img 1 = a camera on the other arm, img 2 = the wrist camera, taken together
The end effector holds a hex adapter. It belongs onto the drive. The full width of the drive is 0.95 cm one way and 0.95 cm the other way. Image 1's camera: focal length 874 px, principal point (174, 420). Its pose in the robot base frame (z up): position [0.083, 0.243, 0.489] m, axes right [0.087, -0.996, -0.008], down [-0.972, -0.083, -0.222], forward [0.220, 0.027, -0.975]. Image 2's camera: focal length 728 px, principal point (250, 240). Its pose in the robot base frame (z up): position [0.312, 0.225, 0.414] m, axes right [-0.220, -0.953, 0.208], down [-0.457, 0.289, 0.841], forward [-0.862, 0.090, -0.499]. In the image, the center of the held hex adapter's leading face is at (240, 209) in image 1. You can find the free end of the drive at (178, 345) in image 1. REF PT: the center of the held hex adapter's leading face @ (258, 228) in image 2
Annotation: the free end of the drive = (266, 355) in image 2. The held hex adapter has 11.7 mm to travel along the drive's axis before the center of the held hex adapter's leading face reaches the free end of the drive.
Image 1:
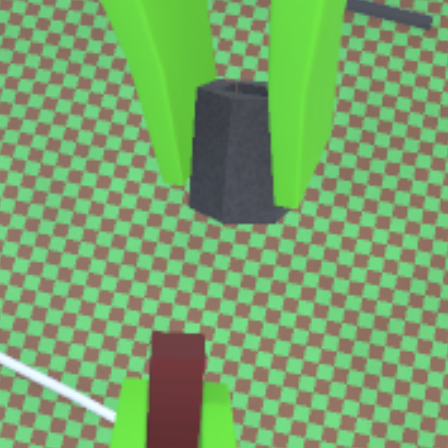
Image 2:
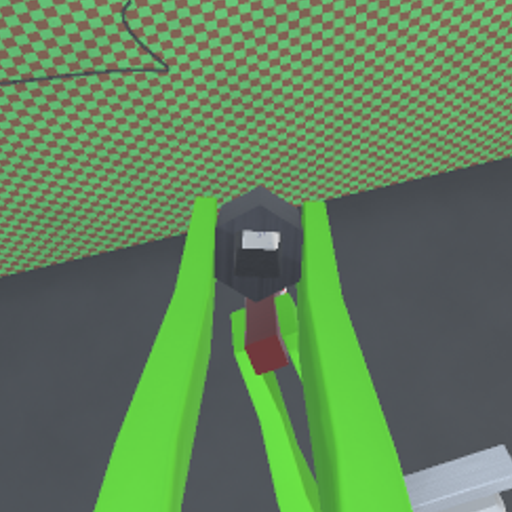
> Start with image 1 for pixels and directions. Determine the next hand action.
Tilt the hex adapter's back end 2.2° nearer to the camera, pivoting on its leading end. Roll it 23.6° anticlockwise, as seen from its back end. Move the hex adapter 9.4 mm to the left and 37.6 mm nearer to the camera. Then guide it straight on.
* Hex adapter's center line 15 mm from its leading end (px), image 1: (247, 133)
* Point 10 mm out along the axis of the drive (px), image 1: (181, 292)
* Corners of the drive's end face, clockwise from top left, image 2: (243, 346), (276, 334), (289, 364), (256, 376)
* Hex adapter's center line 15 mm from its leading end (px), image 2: (258, 244)
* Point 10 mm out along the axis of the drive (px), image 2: (267, 372)
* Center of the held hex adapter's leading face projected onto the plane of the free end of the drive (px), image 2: (258, 216)
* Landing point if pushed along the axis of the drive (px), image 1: (234, 263)

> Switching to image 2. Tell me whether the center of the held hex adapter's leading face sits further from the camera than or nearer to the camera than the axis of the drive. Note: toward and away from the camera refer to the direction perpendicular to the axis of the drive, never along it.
Nearer

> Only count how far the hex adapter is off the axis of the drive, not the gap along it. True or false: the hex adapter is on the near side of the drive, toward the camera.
True
